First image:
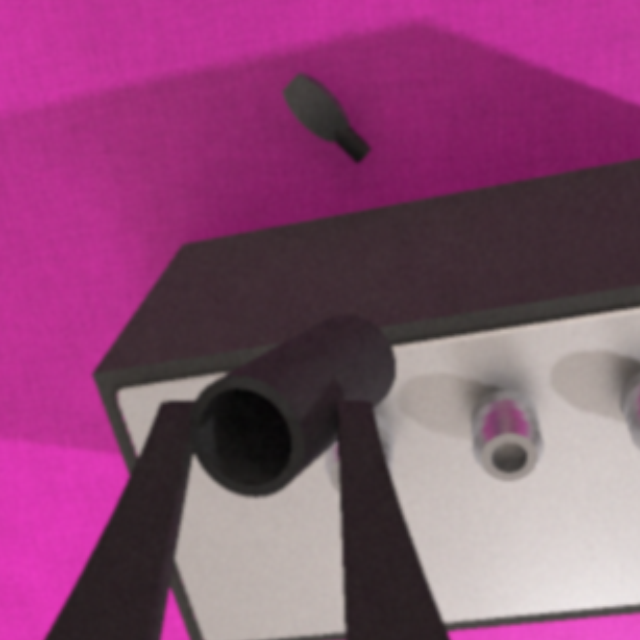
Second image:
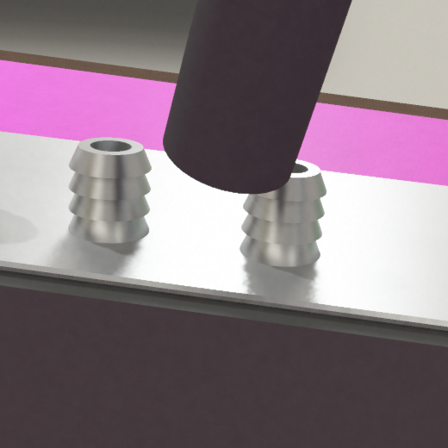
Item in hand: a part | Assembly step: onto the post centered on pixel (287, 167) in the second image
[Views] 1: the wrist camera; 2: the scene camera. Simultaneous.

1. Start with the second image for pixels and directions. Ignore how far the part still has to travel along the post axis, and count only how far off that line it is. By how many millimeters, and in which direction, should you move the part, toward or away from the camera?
36 mm away from the camera

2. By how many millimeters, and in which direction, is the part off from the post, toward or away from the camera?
36 mm toward the camera

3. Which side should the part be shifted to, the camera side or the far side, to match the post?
The far side, 36 mm.

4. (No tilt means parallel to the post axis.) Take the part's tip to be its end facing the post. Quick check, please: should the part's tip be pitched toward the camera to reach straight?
Yes

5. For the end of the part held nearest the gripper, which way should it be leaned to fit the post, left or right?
left

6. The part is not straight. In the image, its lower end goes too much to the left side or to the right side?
left

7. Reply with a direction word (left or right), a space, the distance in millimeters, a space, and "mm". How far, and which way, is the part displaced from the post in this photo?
left 11 mm

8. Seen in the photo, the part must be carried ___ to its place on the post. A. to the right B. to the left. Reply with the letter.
A

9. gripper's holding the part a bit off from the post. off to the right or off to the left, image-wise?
to the left
